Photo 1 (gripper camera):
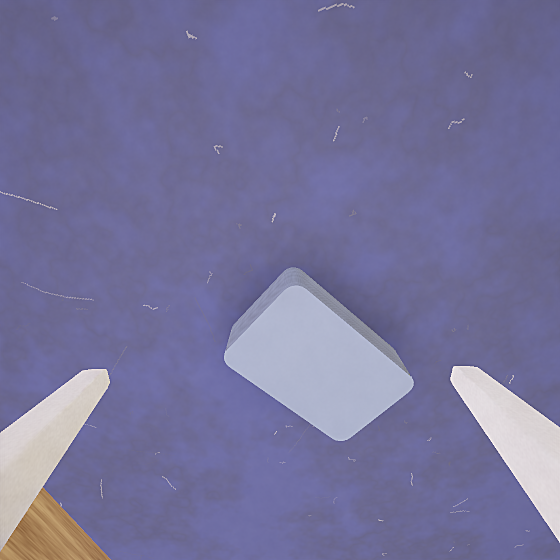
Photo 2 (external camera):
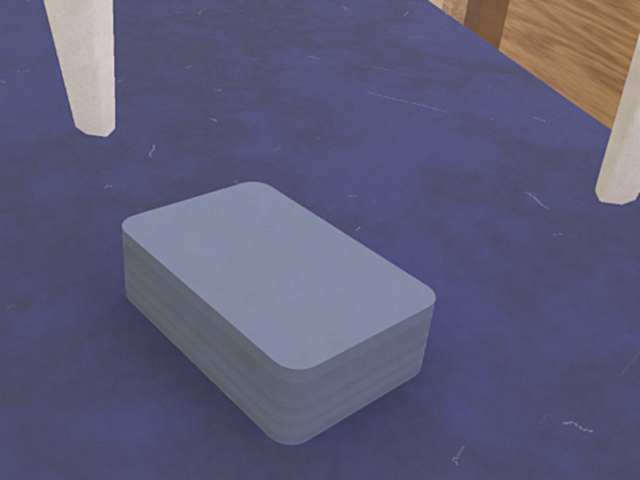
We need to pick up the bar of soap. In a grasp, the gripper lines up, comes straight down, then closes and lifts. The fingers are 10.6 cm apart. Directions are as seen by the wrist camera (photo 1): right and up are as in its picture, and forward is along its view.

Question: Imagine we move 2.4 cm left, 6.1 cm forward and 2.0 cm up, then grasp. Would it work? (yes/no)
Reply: no
